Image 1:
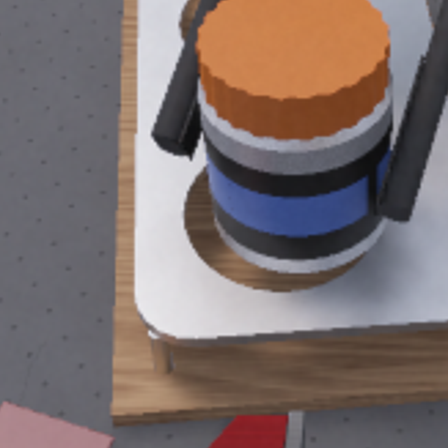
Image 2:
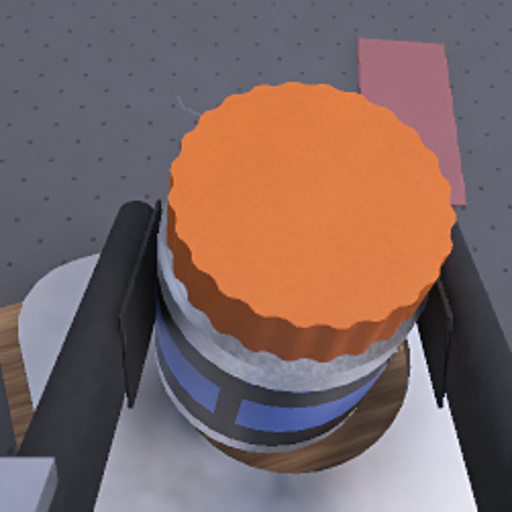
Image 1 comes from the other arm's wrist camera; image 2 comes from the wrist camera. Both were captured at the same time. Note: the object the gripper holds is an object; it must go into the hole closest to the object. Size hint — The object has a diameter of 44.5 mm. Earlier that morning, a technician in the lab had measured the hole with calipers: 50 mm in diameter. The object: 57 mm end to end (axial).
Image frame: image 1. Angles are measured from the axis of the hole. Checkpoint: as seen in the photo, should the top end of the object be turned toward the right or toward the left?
right

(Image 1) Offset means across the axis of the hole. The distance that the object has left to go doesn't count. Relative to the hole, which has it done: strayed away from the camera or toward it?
toward

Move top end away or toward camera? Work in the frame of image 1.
toward

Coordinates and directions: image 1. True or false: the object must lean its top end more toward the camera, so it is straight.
True

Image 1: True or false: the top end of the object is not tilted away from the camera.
False

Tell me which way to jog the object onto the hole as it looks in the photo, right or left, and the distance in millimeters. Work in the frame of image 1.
Left, 5.3 millimeters

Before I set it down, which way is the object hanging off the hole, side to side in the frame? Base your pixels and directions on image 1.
Right
